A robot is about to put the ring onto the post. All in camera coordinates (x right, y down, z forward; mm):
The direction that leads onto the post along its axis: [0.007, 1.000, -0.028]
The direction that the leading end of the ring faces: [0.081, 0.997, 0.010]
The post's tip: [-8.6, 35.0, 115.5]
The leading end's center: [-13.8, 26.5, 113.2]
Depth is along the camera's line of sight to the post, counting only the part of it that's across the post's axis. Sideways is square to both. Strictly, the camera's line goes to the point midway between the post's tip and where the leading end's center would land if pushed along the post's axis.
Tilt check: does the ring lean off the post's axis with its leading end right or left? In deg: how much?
4° right

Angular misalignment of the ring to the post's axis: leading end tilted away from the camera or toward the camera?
Away

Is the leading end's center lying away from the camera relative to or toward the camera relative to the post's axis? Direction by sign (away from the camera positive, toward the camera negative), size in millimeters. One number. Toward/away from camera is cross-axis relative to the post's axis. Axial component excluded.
-2.0

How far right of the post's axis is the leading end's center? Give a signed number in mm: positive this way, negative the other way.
-5.4
